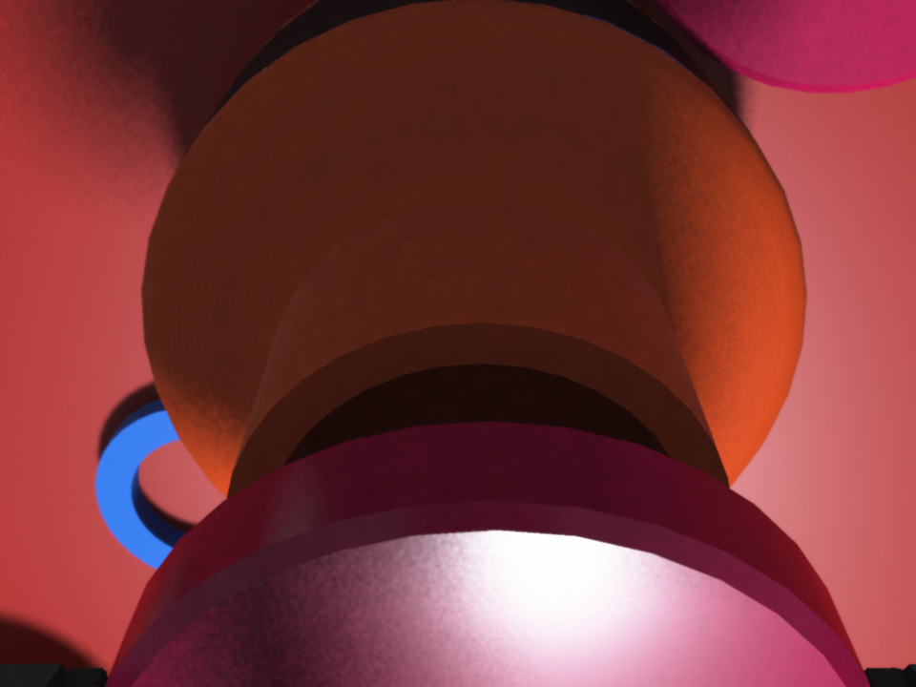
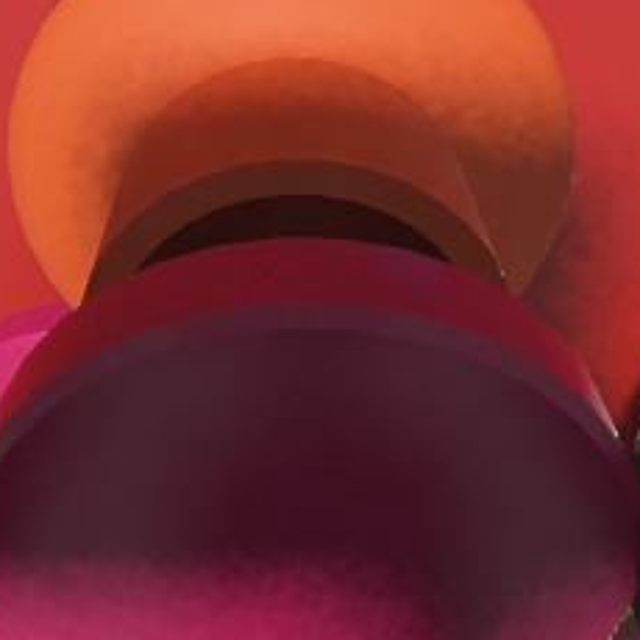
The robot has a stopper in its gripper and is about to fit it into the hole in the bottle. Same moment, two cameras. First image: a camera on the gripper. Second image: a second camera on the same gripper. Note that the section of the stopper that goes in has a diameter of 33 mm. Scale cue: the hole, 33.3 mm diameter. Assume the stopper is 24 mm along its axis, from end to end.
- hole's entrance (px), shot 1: (478, 547)
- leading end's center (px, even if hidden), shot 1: (479, 560)
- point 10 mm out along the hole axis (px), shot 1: (480, 640)
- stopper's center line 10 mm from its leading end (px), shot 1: (481, 657)
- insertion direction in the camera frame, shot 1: [0.00, -0.49, 0.87]
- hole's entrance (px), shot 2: (295, 353)
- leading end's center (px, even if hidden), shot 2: (295, 364)
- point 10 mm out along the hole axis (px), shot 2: (298, 431)
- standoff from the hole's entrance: 1.6 mm
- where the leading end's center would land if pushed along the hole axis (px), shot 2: (295, 353)
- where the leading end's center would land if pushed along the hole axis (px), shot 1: (479, 547)
